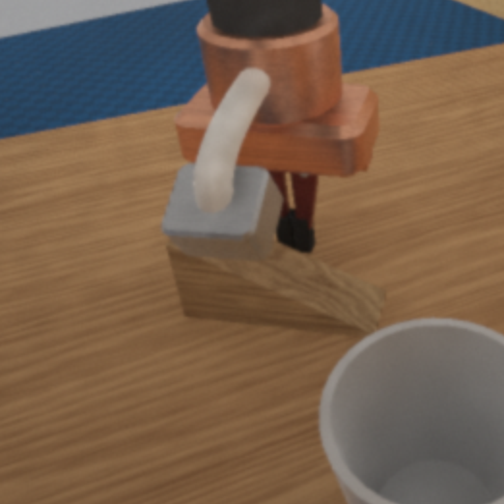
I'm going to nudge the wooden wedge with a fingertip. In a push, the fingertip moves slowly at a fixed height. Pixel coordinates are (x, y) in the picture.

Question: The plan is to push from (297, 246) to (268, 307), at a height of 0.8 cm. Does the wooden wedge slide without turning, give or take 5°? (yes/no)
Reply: no
